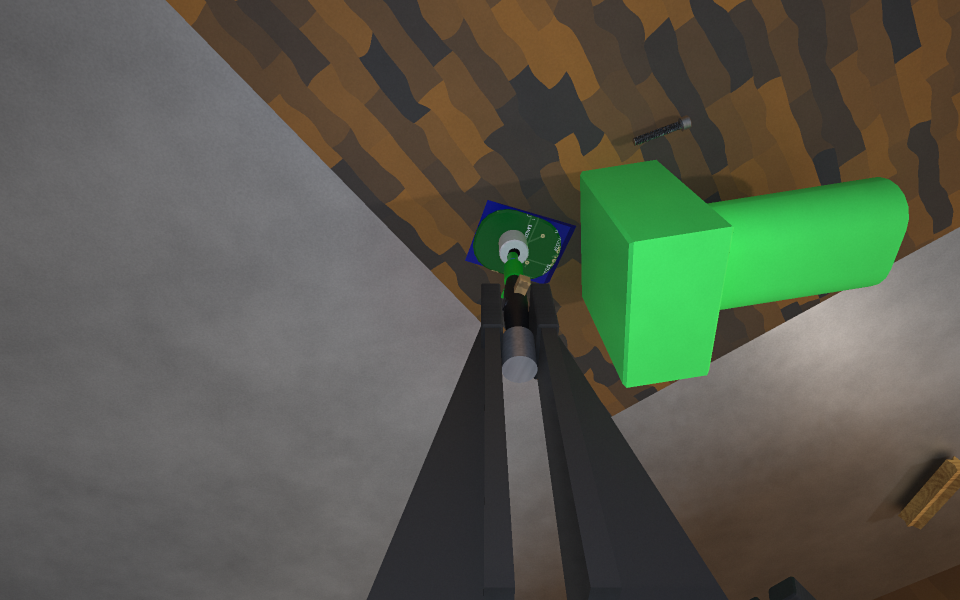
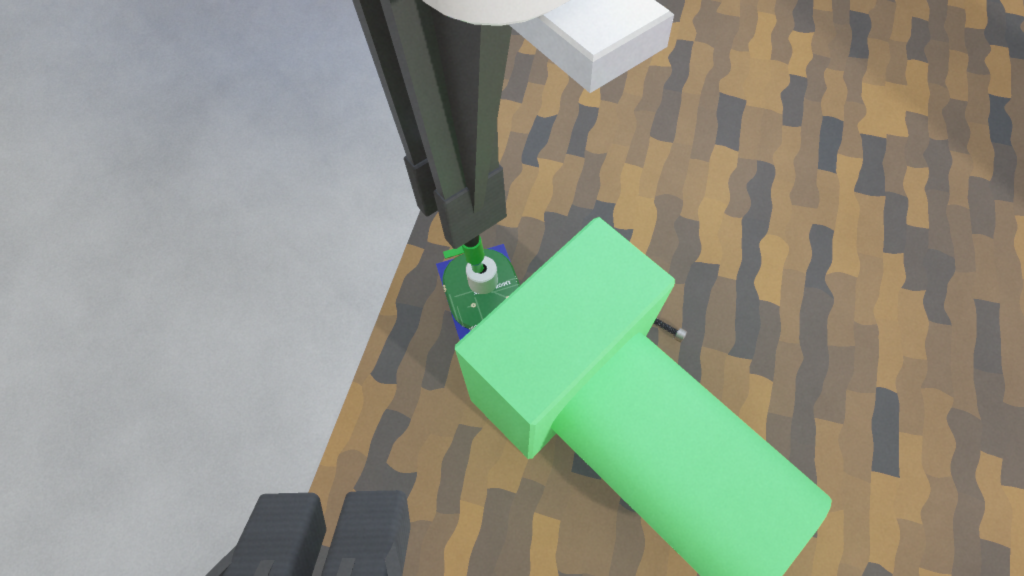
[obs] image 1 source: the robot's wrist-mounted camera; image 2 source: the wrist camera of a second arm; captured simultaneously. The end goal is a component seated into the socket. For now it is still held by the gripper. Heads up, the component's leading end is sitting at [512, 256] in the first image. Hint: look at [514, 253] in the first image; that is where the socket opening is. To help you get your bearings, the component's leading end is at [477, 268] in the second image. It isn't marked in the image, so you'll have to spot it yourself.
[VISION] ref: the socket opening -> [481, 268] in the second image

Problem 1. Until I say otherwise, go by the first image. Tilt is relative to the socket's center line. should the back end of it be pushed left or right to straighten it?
right
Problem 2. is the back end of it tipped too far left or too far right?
left
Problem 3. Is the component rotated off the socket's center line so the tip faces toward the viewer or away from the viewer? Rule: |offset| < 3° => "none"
none
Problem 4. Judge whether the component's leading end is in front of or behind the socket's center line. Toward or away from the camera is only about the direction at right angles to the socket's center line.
behind
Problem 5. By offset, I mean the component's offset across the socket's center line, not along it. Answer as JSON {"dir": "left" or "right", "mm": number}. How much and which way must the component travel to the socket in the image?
{"dir": "right", "mm": 1}
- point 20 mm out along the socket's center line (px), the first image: [517, 280]
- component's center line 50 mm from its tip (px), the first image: [517, 340]
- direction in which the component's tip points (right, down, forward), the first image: [0.02, -0.56, 0.83]
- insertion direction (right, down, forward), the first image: [0.00, -0.53, 0.85]
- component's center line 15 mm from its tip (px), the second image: [472, 245]
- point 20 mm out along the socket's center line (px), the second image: [475, 236]
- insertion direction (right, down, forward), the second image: [0.04, 0.49, 0.87]
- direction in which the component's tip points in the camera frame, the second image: [0.08, 0.49, 0.87]
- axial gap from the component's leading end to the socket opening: 0 mm
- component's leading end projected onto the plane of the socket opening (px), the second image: [477, 269]
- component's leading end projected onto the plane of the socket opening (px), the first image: [512, 255]
